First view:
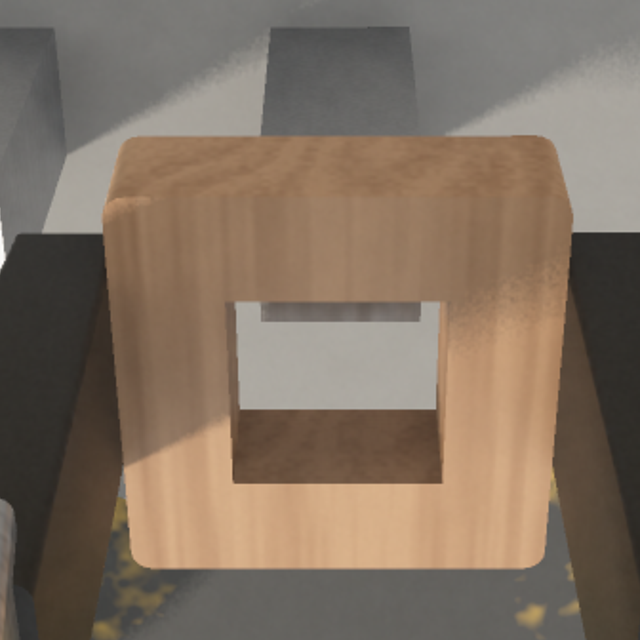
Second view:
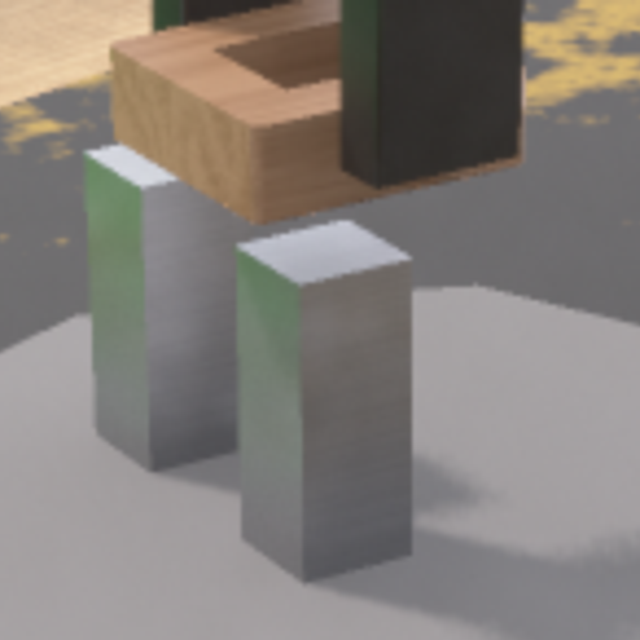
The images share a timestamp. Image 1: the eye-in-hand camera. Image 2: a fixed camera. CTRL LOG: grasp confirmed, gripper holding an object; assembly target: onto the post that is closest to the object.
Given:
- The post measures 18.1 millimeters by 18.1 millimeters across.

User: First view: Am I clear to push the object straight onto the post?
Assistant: Yes. It's lined up and straight, so guide it straight on.
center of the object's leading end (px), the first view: (337, 324)
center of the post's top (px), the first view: (340, 250)
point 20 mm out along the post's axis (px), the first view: (341, 344)
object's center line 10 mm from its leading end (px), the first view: (337, 376)
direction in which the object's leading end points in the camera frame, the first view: [0.00, -0.55, 0.84]
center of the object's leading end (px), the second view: (315, 150)
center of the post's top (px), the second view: (323, 251)
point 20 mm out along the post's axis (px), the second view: (321, 112)
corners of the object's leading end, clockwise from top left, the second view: (108, 137), (370, 80), (530, 164), (256, 227)
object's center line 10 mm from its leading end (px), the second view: (315, 80)
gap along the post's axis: 14.6 mm
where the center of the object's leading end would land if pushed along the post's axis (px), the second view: (317, 252)
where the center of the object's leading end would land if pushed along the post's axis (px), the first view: (337, 257)
